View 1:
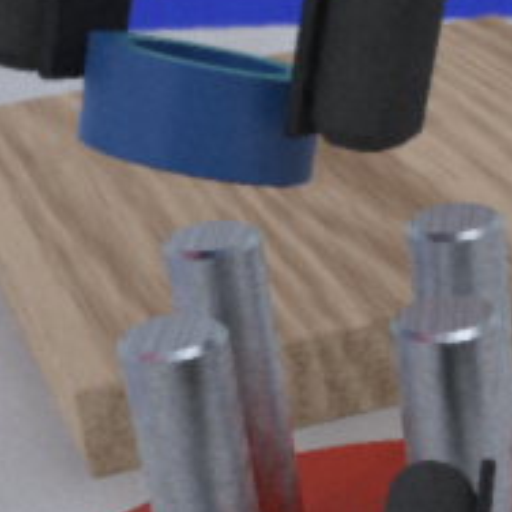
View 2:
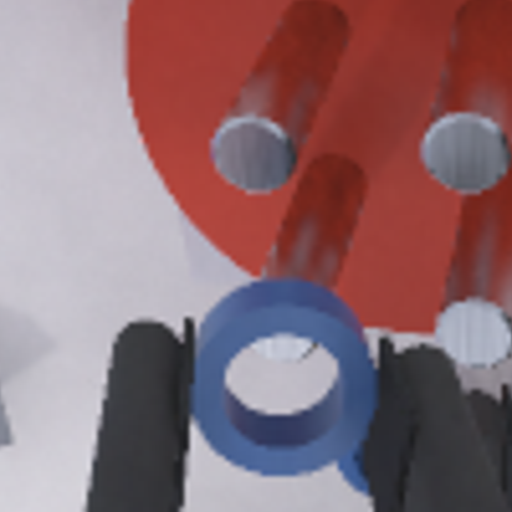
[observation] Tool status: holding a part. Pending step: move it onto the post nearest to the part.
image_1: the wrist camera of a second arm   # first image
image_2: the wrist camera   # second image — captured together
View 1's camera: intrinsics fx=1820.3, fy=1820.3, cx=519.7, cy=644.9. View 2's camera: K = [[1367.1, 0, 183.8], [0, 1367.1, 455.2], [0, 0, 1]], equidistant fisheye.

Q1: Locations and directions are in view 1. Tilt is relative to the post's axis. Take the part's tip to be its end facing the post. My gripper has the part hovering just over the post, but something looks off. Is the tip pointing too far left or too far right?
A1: Too far left.
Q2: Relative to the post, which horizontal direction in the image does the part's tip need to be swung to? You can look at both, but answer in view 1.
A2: Right
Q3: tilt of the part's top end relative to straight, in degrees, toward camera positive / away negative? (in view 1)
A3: -8°
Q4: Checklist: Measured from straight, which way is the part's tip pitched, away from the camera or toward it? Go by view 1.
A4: The tip is pitched 8° toward the camera.
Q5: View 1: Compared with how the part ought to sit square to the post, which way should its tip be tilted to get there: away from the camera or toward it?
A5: Away from the camera
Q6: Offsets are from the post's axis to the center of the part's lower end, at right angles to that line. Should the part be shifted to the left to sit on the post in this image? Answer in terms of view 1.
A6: Yes
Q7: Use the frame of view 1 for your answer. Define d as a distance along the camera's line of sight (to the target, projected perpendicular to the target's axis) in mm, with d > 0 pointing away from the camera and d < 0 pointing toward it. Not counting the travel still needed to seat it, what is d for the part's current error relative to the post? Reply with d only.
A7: 4.9
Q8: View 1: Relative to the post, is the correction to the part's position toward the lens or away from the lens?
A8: Toward the lens
